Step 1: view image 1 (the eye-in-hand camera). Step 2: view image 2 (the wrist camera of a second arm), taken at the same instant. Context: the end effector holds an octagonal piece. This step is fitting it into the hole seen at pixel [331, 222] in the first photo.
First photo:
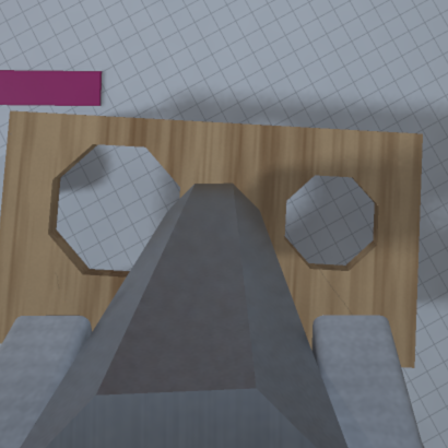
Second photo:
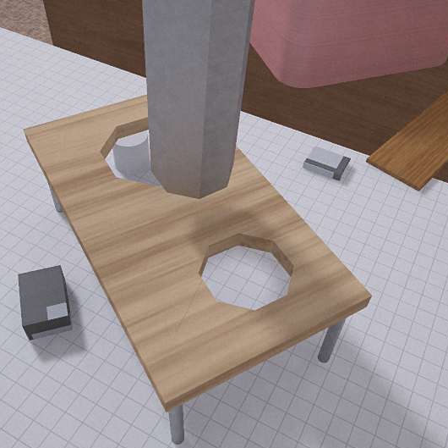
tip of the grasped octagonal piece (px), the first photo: [213, 229]
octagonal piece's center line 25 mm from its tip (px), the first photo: [211, 249]
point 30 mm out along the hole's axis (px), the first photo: [344, 242]
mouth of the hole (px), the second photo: [246, 269]
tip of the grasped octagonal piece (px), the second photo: [192, 167]
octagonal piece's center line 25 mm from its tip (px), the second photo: [194, 115]
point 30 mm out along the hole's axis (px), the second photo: [253, 212]
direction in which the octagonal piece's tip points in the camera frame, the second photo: [-0.08, 0.59, 0.80]
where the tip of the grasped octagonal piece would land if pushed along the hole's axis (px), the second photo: [193, 201]
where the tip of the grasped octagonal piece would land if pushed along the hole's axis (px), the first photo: [218, 219]

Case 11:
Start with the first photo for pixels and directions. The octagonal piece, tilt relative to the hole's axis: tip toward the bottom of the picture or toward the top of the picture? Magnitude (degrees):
0°

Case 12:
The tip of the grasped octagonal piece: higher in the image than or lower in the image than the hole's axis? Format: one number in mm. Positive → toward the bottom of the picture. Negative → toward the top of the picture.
-1.3

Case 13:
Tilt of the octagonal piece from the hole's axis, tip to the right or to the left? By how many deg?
5° left

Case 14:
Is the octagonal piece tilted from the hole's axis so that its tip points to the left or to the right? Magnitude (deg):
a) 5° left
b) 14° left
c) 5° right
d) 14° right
a

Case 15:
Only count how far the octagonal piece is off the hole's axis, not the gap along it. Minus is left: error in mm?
-39.8 mm

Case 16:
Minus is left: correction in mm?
39.8 mm
